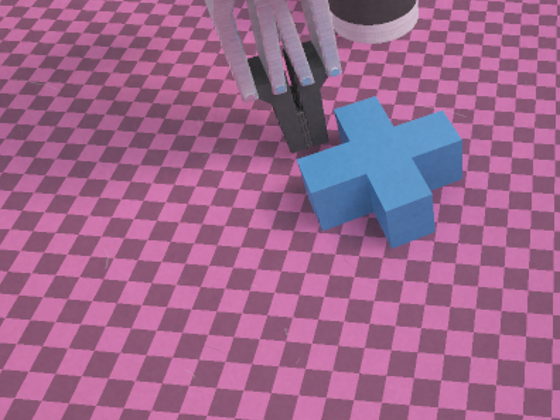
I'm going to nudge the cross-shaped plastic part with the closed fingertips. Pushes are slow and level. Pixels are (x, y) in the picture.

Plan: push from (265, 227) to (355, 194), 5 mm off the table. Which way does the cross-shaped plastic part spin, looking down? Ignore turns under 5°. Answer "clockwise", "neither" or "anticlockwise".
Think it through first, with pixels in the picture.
In the picture, it goes mostly right.
The center of mass is at (383, 169). Projected to the push's height, it's at (385, 182).
The push's line passes through the center of mass.
Pushing right, through the center of mass, slides it with almost no turn.
Answer: neither
